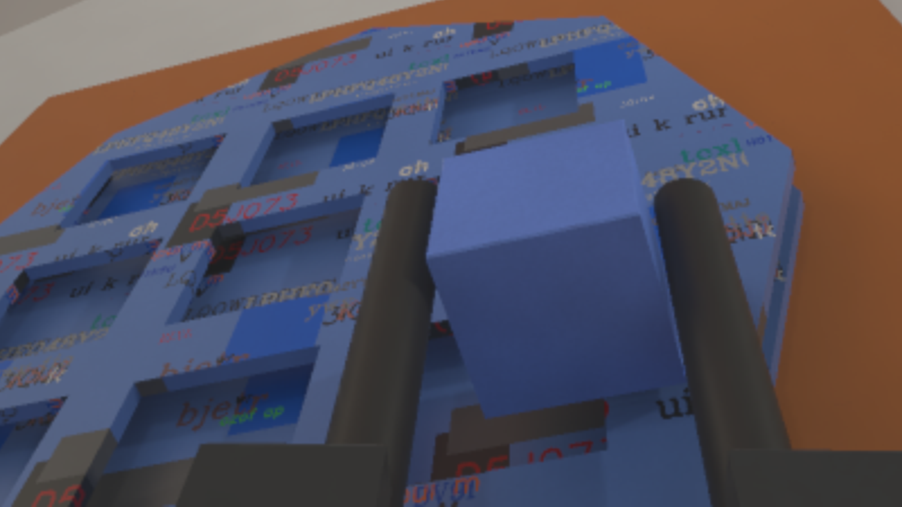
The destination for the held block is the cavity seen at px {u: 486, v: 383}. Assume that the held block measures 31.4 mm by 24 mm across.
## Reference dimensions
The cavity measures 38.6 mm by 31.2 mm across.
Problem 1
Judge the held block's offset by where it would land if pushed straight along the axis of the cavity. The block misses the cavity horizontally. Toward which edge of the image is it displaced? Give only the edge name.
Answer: right
